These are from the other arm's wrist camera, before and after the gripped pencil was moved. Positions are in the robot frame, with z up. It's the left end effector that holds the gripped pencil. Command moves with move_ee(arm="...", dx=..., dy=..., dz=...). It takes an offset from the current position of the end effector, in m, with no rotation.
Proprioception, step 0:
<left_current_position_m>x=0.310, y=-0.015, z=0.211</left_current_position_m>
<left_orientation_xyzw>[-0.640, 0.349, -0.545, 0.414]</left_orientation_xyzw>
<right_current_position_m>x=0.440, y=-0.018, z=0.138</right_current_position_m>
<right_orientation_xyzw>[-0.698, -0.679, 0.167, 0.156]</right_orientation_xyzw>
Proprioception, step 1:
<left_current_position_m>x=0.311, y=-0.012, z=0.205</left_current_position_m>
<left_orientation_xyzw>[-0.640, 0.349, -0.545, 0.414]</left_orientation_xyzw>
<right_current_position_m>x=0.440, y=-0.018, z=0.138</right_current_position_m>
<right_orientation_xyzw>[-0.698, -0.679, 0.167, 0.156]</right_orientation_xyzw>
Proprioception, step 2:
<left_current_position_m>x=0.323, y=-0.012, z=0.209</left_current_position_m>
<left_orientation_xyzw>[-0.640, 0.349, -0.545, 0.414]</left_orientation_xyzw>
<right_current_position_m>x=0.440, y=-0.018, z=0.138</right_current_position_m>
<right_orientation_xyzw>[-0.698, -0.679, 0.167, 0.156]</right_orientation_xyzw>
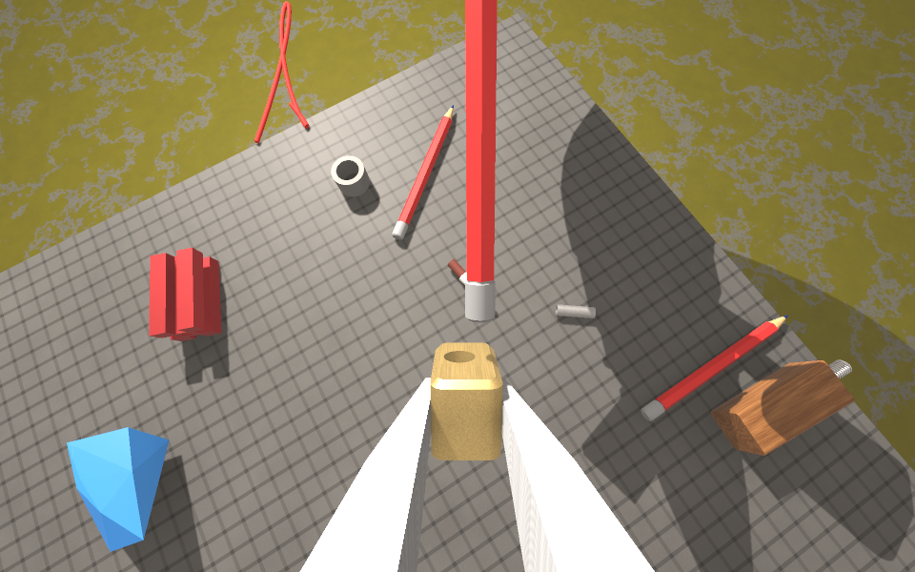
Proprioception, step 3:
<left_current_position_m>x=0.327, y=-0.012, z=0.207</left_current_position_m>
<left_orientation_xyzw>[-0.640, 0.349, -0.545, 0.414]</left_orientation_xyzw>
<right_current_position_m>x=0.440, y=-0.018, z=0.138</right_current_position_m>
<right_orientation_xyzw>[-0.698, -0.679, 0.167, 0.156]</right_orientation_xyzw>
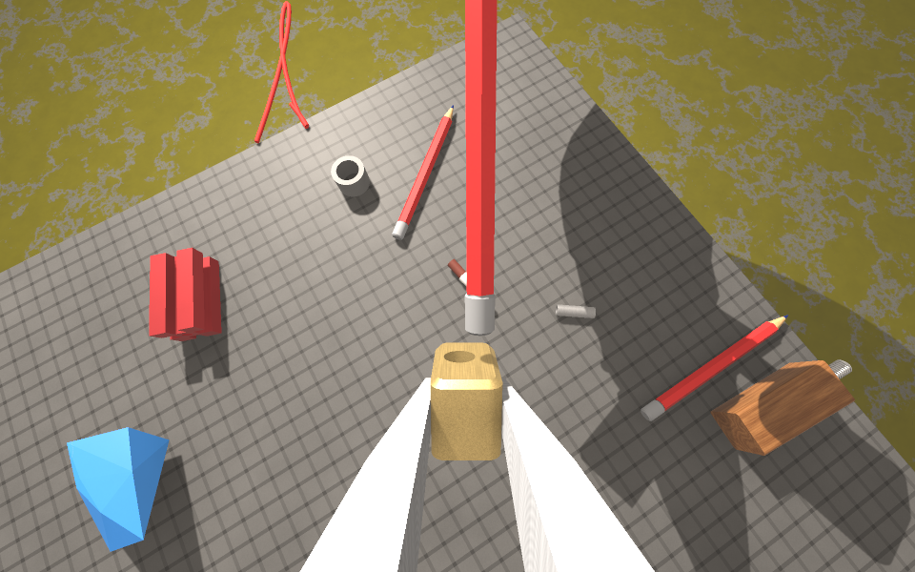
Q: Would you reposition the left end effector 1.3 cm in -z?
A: move_ee(arm="left", dx=0.000, dy=0.000, dz=-0.013)
